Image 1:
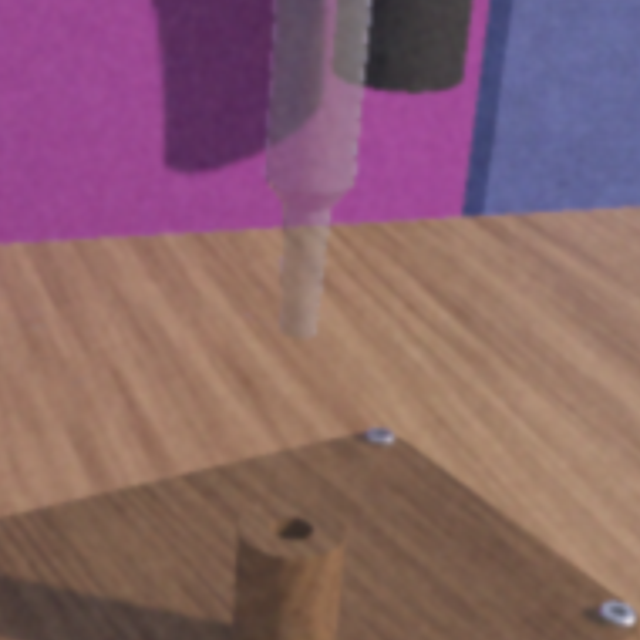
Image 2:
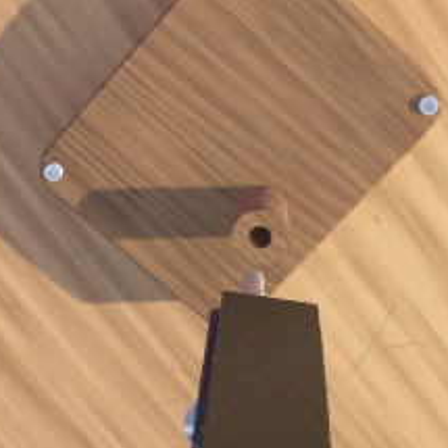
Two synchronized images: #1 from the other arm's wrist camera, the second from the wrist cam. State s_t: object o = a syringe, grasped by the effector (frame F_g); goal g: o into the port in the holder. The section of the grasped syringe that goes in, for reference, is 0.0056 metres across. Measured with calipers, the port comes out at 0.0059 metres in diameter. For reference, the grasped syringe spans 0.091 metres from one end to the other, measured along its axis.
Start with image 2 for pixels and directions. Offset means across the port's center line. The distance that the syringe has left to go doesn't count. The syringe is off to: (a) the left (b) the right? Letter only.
a
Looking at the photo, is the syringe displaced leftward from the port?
Yes
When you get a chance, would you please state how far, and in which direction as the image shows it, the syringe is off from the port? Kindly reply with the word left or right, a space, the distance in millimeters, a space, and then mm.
left 1.1 mm
